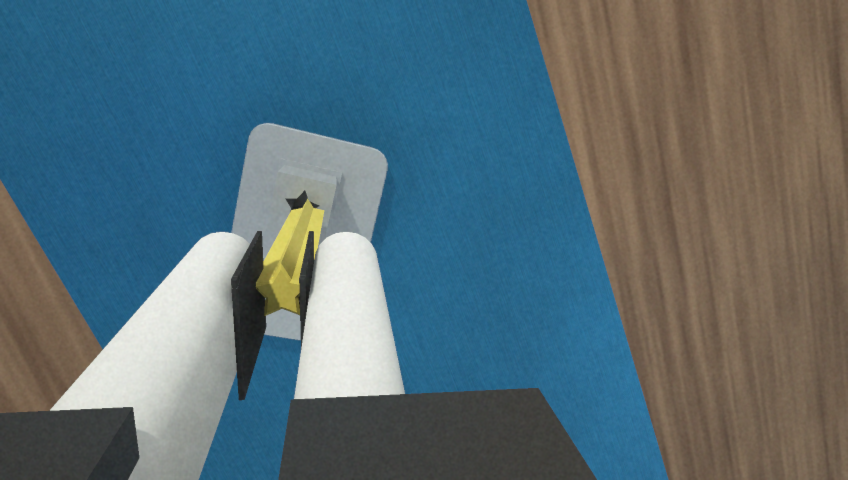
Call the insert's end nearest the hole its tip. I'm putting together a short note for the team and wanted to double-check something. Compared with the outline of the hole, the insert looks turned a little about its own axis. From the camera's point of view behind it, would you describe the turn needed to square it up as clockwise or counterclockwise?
Clockwise
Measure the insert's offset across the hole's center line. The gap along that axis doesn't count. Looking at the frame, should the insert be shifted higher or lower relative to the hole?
Higher
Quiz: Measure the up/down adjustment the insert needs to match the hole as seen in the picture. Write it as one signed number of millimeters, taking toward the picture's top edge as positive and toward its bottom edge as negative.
+1.8 mm
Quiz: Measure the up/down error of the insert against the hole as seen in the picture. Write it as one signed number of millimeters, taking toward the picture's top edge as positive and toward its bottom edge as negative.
-1.8 mm
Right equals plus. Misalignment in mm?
2.4 mm
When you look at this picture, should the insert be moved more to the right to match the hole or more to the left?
left
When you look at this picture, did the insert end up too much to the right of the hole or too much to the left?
right
